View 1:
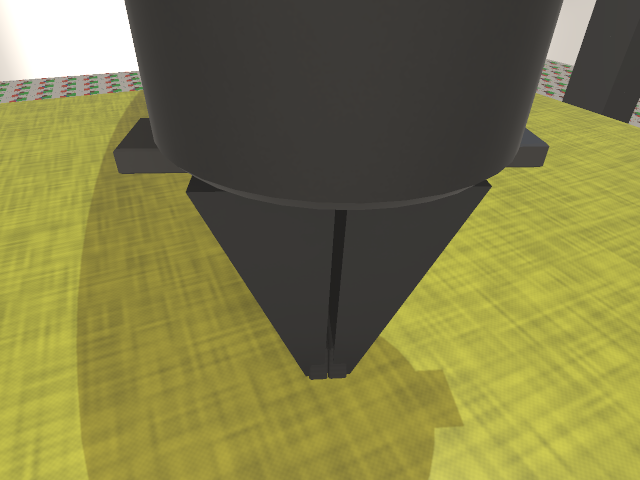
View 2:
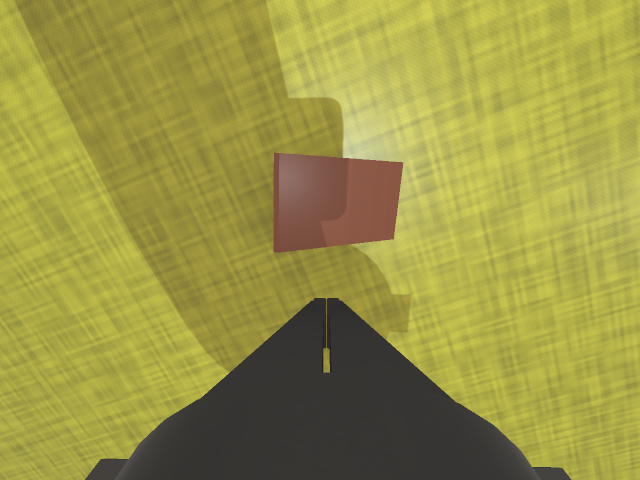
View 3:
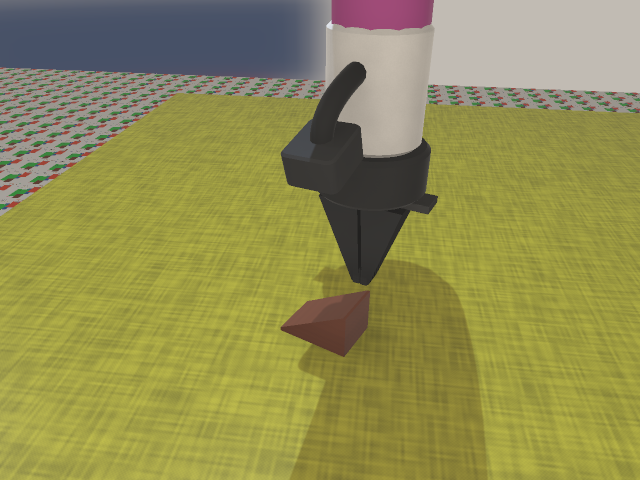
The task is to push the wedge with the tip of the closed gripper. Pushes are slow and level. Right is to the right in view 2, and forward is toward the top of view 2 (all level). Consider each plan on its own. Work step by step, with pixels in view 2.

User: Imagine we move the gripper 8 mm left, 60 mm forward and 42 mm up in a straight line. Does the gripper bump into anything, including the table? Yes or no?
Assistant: Path of the gripper's tip: [326, 314] to [302, 207]
Height above the table: 15 mm to 56 mm
Nothing is in the way.
Answer: No

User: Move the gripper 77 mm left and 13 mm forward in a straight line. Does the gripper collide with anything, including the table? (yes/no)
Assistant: Path of the gripper's tip: [326, 314] to [172, 288]
Height above the table: 15 mm to 15 mm
Nothing is in the way.
Answer: no

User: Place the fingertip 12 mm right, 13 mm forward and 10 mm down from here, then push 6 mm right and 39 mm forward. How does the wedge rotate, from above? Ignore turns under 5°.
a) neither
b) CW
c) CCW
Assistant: Center of mass: [326, 200]
Path: [348, 282] to [363, 208]
Looking along the push, its line passes 19 mm right of the center of mass.
Pushing on the right turns it counterclockwise.
Answer: c

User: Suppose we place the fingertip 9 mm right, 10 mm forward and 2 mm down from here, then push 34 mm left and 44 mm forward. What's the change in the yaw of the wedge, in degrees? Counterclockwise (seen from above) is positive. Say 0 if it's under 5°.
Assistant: Center of mass: [326, 200]
Path: [344, 295] to [272, 209]
Looking along the push, its line passes 22 mm left of the center of mass.
Pushing on the left turns it clockwise.
Answer: -38
